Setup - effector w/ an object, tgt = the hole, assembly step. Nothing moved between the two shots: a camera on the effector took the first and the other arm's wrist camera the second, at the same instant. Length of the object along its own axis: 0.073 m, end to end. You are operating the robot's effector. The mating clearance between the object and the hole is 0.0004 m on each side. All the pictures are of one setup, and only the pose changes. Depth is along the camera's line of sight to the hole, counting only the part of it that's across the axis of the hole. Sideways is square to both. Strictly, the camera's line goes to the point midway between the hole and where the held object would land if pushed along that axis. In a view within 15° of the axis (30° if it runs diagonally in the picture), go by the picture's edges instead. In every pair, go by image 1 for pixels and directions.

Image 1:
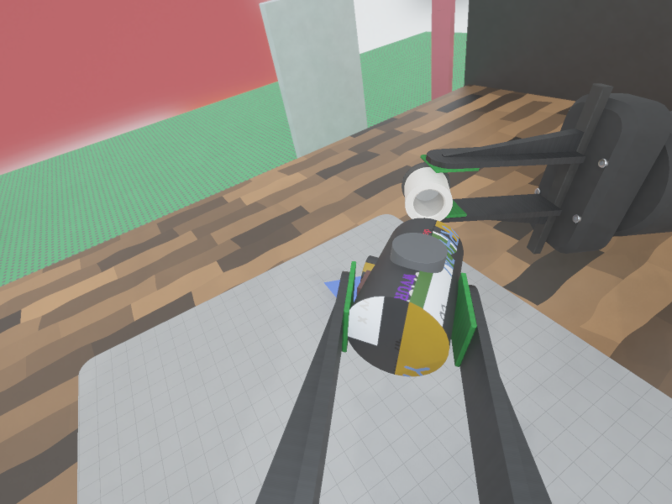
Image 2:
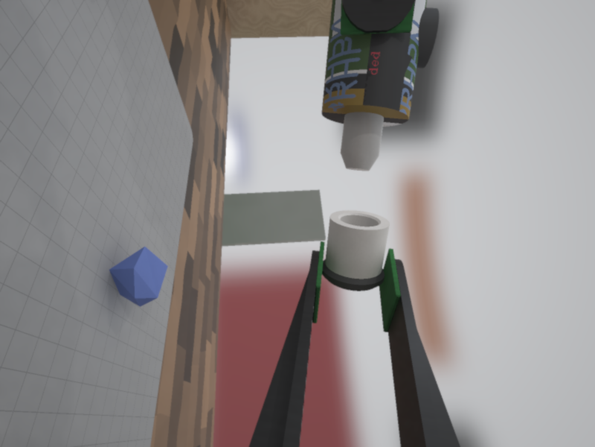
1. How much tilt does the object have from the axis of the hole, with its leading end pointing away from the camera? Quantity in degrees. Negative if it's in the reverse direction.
5
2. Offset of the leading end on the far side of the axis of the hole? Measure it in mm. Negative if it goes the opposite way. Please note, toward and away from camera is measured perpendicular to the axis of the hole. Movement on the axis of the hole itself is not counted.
3
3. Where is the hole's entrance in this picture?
[428, 204]

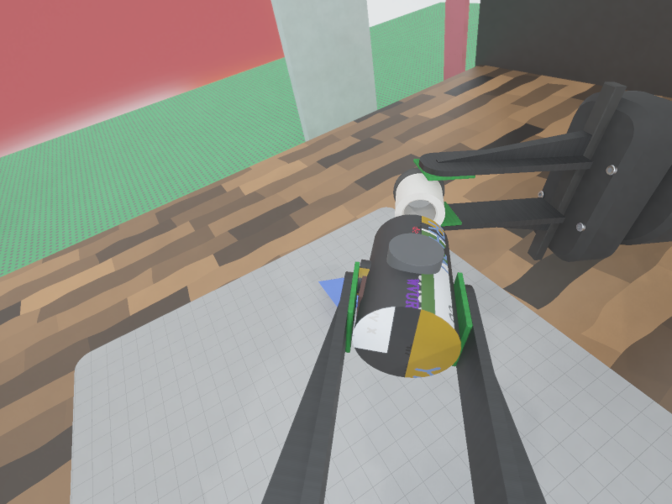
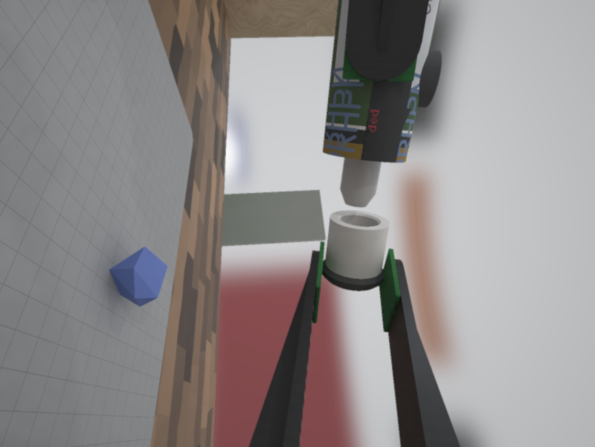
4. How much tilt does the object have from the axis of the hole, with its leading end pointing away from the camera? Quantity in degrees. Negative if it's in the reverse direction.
2
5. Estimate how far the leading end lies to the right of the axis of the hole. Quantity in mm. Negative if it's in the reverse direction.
-4
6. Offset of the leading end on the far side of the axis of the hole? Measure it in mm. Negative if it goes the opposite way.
1
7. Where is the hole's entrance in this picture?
[419, 214]

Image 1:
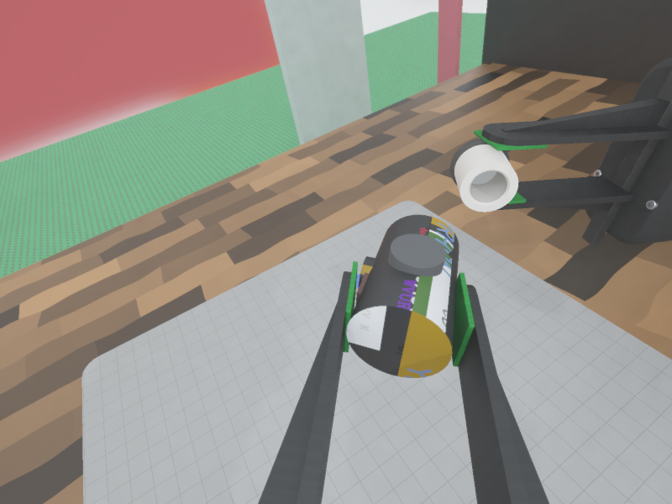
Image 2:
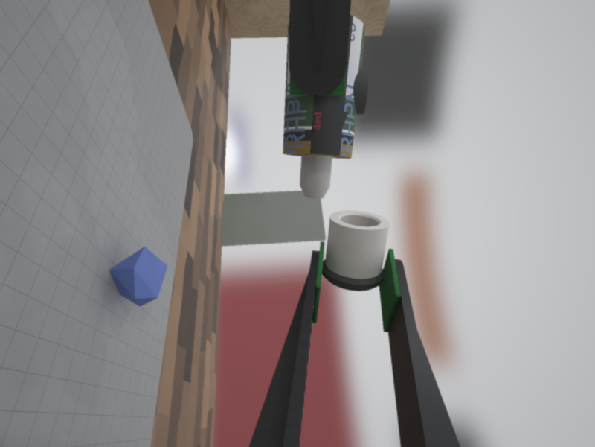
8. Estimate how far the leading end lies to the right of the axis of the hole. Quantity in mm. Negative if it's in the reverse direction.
-29
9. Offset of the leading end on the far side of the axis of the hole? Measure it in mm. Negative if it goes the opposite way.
8
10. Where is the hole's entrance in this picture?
[488, 188]
